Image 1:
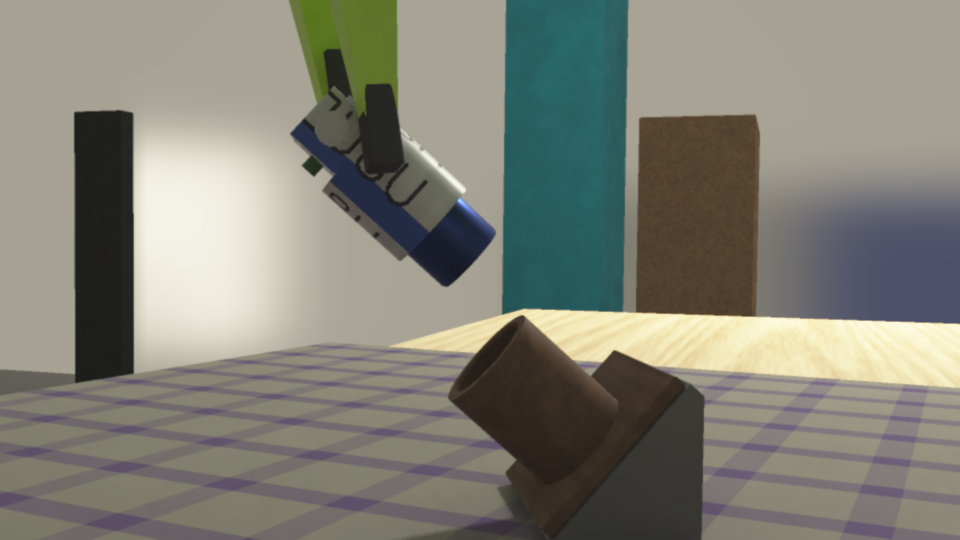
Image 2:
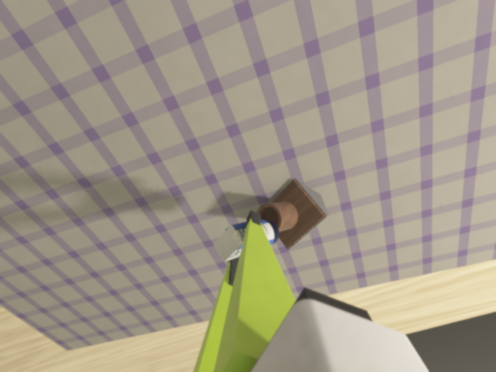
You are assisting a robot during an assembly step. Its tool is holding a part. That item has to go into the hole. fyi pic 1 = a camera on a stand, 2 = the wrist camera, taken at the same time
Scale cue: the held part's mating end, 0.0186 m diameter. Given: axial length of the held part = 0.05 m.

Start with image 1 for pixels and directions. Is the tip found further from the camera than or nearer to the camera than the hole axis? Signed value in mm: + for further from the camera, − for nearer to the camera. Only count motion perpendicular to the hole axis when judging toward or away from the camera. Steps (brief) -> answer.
Image 1: tip at (470, 259), hole at (486, 357)
Image 2: tip at (269, 232), hole at (268, 218)
Let g be the gap along the axis, d the offset away from image 1's camera, and s the offset downward in image 1
s ≈ -14.6 mm
In image 1 it looks 18.2 mm out along the axis: 0.98 g + 0.19 d + 0.01 s = 18.2
In image 2 it looks 0.9 mm out along the axis: 0.56 g - 0.74 d + 0.39 s = 0.9
Solving: g = 17.8 mm, d = 4.6 mm
Answer: 4.6

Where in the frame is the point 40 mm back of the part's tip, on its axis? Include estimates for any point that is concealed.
(345, 144)

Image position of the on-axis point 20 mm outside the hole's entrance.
(423, 300)

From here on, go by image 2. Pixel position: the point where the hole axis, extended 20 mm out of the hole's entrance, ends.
(254, 221)

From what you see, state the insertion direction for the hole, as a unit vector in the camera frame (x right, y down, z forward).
[0.61, -0.01, 0.80]

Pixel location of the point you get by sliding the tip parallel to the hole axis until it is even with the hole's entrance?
(281, 229)

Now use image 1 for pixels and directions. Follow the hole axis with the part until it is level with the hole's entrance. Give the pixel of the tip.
(524, 309)
